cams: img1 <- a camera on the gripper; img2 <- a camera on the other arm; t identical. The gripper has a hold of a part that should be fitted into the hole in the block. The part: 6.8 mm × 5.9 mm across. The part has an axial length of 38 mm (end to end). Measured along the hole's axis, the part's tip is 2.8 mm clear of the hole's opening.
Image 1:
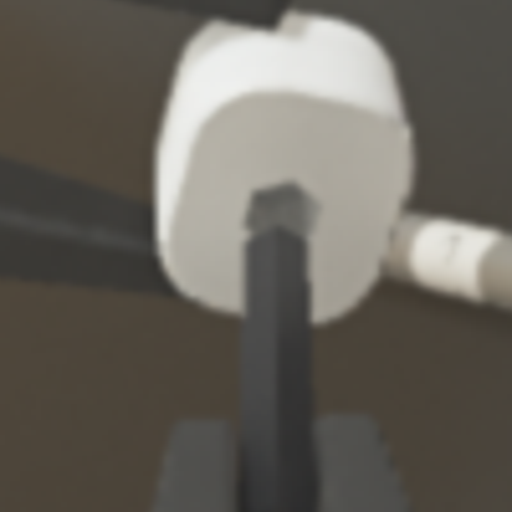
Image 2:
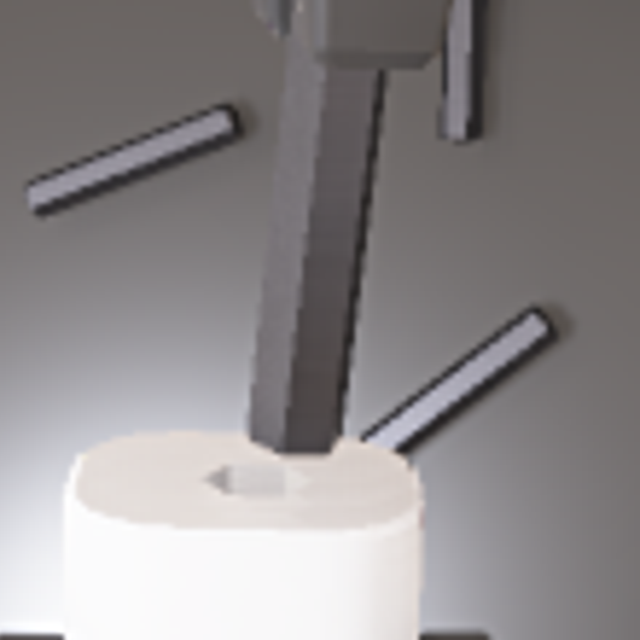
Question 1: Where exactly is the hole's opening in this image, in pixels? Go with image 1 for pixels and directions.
[282, 216]
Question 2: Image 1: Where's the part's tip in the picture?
[277, 253]
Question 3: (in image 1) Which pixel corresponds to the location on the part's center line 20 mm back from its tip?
[277, 391]
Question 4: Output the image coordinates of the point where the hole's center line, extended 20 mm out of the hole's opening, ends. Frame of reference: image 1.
[298, 335]
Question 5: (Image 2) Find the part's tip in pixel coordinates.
[293, 442]
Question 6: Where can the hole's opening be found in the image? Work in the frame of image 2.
[257, 479]
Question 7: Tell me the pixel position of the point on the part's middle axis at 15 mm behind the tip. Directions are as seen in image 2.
[318, 231]
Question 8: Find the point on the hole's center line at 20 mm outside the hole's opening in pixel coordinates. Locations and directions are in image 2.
[264, 193]
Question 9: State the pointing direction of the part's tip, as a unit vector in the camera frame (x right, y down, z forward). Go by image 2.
[-0.09, 0.93, 0.35]
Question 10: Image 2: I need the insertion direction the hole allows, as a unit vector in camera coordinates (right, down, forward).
[-0.01, 0.95, 0.30]
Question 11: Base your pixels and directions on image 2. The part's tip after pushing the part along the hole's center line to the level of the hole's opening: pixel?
[292, 481]
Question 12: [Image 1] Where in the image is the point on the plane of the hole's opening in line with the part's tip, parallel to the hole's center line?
[275, 238]
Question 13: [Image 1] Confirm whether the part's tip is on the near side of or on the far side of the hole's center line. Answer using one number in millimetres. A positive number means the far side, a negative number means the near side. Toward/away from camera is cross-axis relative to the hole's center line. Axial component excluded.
2.2
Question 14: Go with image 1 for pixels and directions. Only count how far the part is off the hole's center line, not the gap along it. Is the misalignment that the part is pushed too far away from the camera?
Yes
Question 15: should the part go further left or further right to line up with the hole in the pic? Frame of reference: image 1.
further right
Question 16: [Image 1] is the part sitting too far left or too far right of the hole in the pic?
too far left
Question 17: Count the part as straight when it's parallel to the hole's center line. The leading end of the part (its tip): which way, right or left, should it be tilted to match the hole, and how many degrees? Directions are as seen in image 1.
Left, 4°
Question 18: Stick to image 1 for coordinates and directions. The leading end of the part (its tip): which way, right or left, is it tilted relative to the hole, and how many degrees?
Right, 4°
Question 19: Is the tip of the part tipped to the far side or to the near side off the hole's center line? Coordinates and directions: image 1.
Near side
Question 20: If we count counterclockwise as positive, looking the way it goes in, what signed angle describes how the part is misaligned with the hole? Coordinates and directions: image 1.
15°
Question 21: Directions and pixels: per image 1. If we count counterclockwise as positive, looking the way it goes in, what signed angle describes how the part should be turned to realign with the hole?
-15°
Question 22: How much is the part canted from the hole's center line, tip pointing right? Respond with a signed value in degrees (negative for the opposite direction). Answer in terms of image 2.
-5
